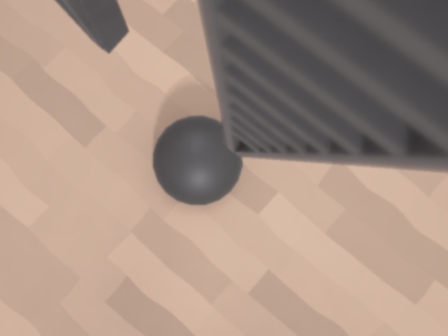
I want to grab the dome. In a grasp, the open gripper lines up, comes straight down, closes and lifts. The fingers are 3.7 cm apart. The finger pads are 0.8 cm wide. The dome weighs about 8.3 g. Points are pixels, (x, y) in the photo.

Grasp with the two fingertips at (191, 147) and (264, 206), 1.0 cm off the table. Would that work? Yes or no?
No
